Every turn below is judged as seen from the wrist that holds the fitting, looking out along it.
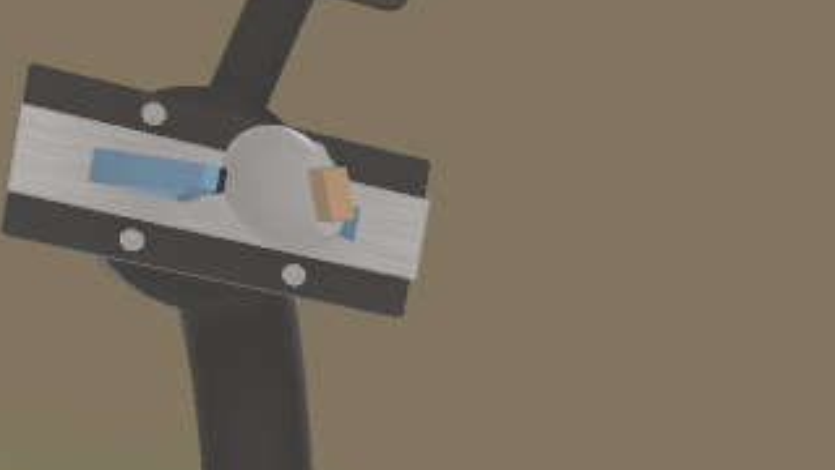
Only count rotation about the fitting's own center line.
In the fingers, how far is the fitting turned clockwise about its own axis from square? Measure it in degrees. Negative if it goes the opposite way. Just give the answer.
21
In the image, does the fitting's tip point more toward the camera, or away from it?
Toward
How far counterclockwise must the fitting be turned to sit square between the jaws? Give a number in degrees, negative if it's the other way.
21
